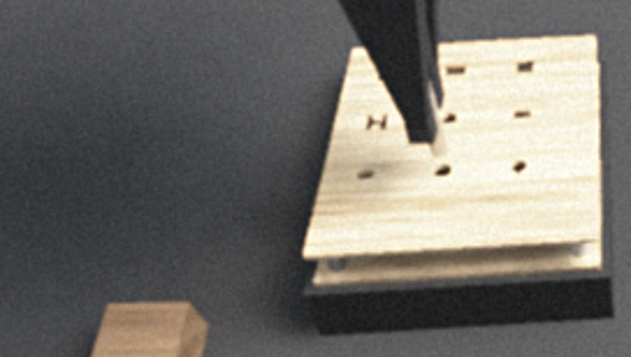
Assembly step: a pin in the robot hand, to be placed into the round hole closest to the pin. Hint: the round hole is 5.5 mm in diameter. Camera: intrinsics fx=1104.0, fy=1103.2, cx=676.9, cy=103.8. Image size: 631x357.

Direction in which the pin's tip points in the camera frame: [0.02, 0.65, 0.76]
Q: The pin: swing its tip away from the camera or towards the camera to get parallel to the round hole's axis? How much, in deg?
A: Unclear from this view: somewhere between 32° towards and 9° away. I'd look again from closer, or from another side.
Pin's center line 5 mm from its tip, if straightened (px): [436, 137]
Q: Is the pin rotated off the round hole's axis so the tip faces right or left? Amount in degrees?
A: Unclear from this view: probably between 19° left and 9° right. A closer look or another angle would help.
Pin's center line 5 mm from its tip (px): [436, 139]
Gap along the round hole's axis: 8 mm
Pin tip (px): [439, 150]
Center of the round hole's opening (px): [442, 170]
